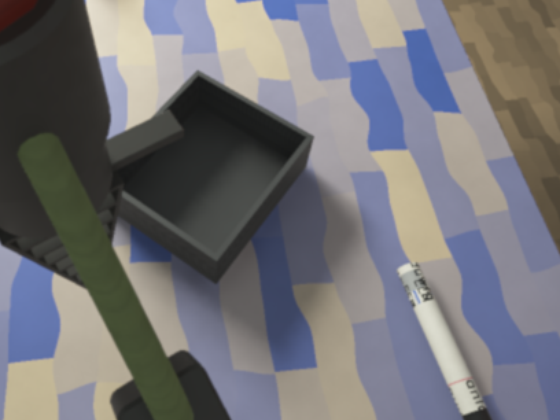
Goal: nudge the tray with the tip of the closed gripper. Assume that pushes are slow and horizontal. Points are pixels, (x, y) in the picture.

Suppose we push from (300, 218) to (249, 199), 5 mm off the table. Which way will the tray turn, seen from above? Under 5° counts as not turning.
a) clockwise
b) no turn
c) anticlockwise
b
